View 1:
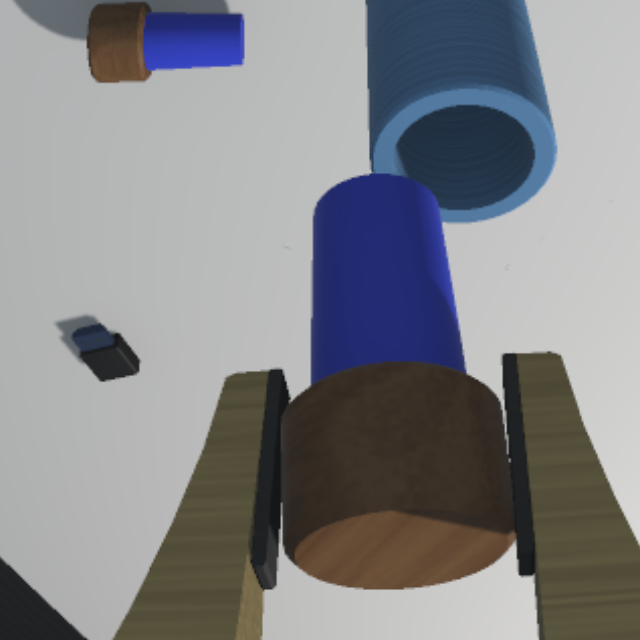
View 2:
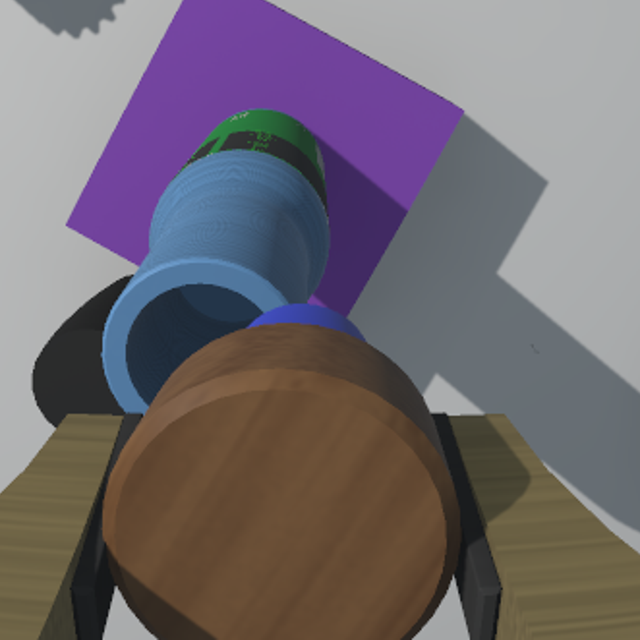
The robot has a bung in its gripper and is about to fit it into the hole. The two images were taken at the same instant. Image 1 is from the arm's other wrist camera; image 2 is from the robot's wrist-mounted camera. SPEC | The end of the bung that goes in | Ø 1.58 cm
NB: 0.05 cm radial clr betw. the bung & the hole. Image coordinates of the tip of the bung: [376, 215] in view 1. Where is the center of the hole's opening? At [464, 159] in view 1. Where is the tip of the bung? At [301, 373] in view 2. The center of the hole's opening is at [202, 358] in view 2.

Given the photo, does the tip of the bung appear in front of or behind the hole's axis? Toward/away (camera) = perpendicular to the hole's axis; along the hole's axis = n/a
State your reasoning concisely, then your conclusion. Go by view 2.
View 2: tip at [301, 373], hole at [202, 358]
View 1: tip at [376, 215], hole at [464, 159]
Let g be the gap along the axis, d the offset away from view 2's camera, and s the offset to the right in view 2
s ≈ 10.2 mm
In view 2 it looks -1.4 mm out along the axis: 0.35 g + 0.93 d - 0.13 s = -1.4
In view 1 it looks 5.2 mm out along the axis: 0.67 g - 0.73 d - 0.15 s = 5.2
Solving: g = 7.1 mm, d = -2.7 mm
So: In front
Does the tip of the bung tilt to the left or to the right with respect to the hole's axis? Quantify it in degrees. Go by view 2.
Right, 2°
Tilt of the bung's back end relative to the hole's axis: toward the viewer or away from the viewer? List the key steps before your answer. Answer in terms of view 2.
If it were straight, the bung would be seen about 20° from end-on
It's seen about 15° from end-on
Its back end leans 20 - 15 = 5° toward the viewer, so its tip points away from the viewer
So: Toward
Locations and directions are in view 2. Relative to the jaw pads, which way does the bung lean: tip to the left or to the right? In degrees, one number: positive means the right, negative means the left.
+3
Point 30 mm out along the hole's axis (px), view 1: [487, 364]
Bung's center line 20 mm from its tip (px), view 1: [387, 365]
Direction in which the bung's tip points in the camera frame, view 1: [-0.07, -0.86, 0.50]
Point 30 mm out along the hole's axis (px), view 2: [163, 483]
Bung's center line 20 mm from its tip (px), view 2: [293, 438]
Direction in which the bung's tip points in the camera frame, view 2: [0.05, 0.02, 1.00]
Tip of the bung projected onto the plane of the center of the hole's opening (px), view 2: [302, 350]
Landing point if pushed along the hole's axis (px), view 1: [375, 174]
